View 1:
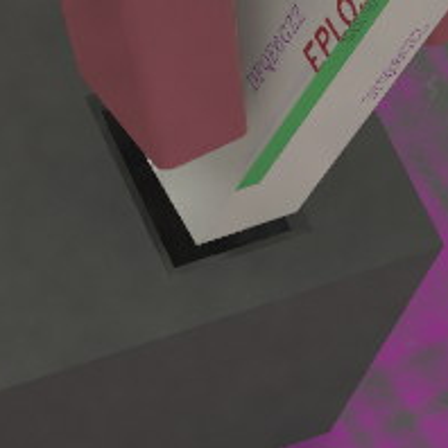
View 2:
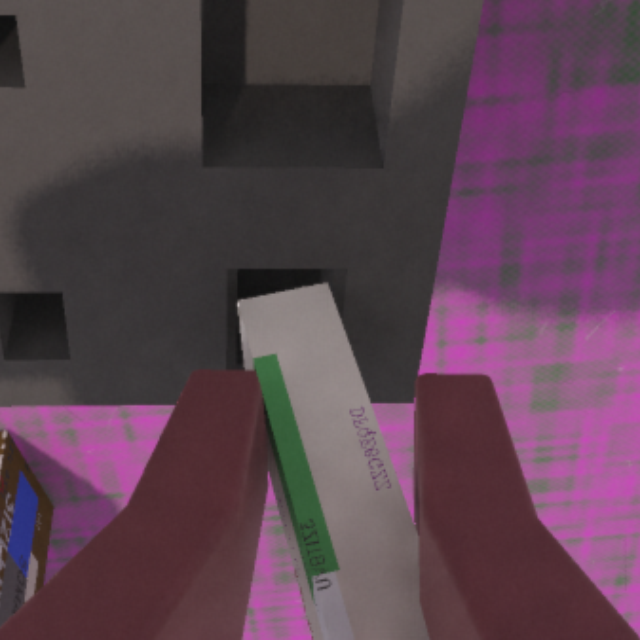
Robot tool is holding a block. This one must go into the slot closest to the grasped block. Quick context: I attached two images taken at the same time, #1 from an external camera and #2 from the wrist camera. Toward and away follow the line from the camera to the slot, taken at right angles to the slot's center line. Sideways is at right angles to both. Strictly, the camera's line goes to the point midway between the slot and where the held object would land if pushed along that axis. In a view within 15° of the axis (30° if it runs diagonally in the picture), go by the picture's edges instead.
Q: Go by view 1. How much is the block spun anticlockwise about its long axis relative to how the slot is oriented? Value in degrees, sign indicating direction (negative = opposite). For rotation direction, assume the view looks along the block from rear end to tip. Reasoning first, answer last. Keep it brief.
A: Across its tip, its midline runs from x=161, y=91 to x=240, y=226
Matched to the slot, that would run from x=167, y=89 to x=234, y=227
So it's rolled about 5° anticlockwise
Answer: 5
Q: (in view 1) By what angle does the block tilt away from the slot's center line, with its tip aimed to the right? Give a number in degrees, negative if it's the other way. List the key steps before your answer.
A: Tip at x=200, y=157
20 mm back along its center line: x=284, y=30
If it were straight, that would be at x=245, y=41
The difference has a component of 32.9 px to the right
At about 11.86 px/mm, that's 32.9 / 11.86 = 2.8 mm
Its rear end leans asin(2.8 / 20) = 8° that way, so its tip points to the left
Answer: -8
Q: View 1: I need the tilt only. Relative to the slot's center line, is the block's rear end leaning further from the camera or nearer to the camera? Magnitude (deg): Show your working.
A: Tip at x=200, y=157
20 mm back along its center line: x=284, y=30
If it were straight, that would be at x=245, y=41
The difference has a component of 25.3 px further from the camera
At about 10.02 px/mm, that's 25.3 / 10.02 = 2.5 mm
Its rear end leans asin(2.5 / 20) = 7° that way, so its tip points nearer to the camera
Answer: Further, 7 deg
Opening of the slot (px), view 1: x=197, y=163
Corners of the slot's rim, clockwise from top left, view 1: x=102, y=103, x=217, y=67, x=294, y=223, x=176, y=261
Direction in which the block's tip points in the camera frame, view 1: [-0.19, 0.40, 0.89]
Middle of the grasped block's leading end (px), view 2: x=284, y=333
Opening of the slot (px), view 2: x=284, y=326
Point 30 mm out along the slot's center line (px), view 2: x=294, y=536
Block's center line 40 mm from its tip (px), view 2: x=374, y=627
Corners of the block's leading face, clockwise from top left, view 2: x=242, y=299, x=320, y=283, x=323, y=365, x=250, y=381
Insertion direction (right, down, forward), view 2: [-0.05, -0.65, 0.76]
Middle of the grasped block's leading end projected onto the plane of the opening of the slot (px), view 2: x=284, y=326
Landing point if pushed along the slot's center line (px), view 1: x=198, y=164
